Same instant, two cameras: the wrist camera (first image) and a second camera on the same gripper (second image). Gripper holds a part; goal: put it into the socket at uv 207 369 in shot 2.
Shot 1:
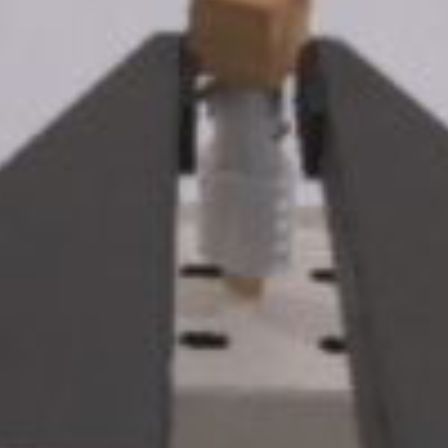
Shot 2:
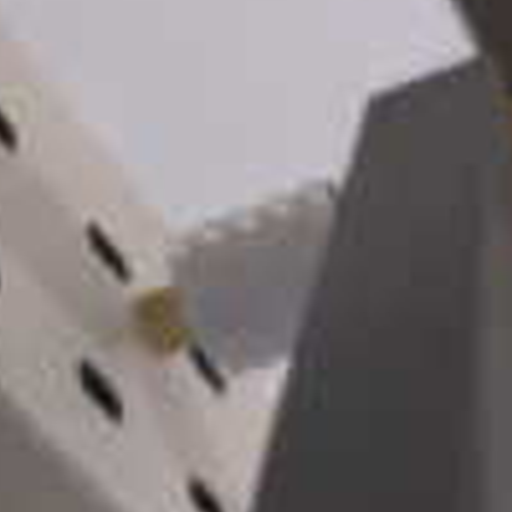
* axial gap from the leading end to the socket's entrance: 0.7 mm
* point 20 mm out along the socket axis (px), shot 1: (347, 122)
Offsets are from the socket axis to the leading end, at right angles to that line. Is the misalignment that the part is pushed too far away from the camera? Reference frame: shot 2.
No
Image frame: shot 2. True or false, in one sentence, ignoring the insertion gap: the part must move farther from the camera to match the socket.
True, it must move farther from the camera.
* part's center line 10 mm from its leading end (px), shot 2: (270, 284)
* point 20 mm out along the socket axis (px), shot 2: (448, 288)
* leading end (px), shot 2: (146, 328)
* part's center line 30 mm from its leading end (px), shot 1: (249, 48)
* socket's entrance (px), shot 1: (334, 276)
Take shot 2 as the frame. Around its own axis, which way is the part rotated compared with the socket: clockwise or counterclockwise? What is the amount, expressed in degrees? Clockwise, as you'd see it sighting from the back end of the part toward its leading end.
Unclear from this view: somewhere between 45 deg clockwise and 12 deg clockwise. I'd look again from closer, or from another side.
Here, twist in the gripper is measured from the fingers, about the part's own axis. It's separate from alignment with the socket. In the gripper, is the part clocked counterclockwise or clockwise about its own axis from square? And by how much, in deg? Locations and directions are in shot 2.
Can't tell exactly from this view: probably between 53 deg clockwise and 21 deg clockwise. I'd look again from closer, or from another side.
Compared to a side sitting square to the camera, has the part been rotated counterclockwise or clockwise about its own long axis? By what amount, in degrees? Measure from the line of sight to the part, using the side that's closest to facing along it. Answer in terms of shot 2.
Hard to tell from this view: somewhere between 11 deg clockwise and 24 deg counterclockwise. A closer look or another angle would help.
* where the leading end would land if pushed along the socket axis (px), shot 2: (138, 331)
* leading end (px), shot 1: (243, 289)
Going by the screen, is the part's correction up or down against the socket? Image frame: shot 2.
The correction is down on the screen.
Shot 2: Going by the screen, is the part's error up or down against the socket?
The error is up on the screen.
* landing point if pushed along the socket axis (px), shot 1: (243, 294)
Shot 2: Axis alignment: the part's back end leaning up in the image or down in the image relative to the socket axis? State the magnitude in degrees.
0 deg
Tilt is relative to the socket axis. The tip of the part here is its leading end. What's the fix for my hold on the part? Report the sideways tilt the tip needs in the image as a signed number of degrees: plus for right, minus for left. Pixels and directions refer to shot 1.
-2°
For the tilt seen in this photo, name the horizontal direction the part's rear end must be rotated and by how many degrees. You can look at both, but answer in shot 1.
Right, 2°
